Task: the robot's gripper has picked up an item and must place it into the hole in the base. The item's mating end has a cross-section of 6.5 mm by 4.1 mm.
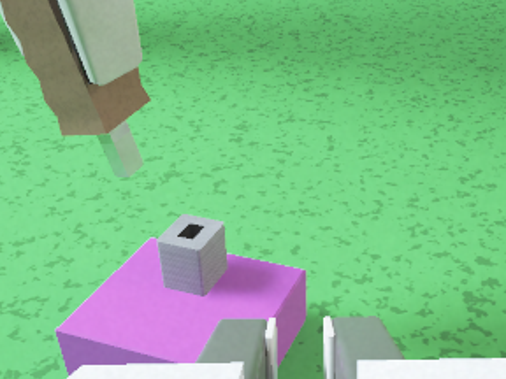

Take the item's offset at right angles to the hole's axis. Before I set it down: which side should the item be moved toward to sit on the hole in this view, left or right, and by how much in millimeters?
Right, 12.8 millimeters
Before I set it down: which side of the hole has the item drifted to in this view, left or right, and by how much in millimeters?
Left, 12.8 millimeters
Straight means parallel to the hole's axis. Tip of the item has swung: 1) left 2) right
2
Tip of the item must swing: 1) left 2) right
1
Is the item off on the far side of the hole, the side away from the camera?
No
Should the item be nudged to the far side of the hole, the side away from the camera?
Yes
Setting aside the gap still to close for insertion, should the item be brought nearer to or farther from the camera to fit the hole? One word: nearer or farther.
farther
